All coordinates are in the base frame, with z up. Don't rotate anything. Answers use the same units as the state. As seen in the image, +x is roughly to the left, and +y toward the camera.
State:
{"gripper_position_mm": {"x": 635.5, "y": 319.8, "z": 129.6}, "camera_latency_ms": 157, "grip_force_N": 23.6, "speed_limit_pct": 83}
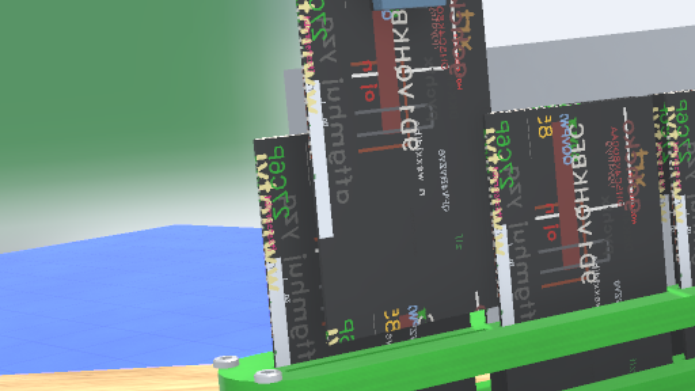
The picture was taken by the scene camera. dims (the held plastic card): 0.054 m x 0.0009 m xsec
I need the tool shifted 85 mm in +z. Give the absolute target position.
{"x": 635.5, "y": 319.8, "z": 214.6}
